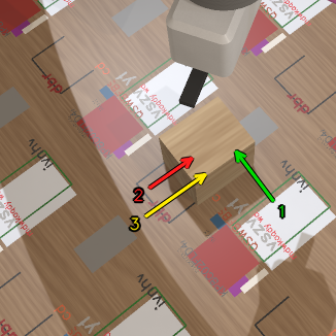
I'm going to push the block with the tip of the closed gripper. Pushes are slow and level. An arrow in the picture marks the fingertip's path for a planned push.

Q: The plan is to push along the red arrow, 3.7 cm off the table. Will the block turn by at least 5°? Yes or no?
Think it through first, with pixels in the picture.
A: The push goes from [150, 187] to [191, 158].
In the picture, it goes mostly right.
The center of mass is at [207, 151].
The push's line passes through the center of mass.
Pushing right, through the center of mass, slides it with almost no turn.
Answer: No
